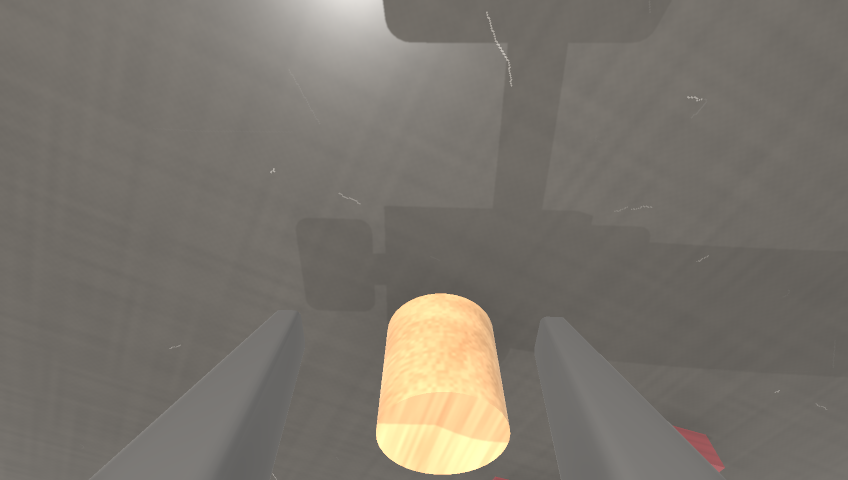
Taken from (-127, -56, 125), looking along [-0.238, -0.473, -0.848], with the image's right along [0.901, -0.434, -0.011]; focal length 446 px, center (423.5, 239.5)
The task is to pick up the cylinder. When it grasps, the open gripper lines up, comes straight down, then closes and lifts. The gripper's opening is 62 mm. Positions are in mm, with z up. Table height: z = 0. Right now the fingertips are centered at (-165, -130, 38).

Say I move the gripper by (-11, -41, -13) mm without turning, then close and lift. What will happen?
It's held firmly, and lifts cleanly.

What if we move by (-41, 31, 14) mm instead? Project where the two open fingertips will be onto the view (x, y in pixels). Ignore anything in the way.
(61, 335) and (334, 342)

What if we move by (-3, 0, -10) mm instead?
(303, 306) and (521, 312)

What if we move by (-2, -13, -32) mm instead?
(344, 290) and (525, 294)
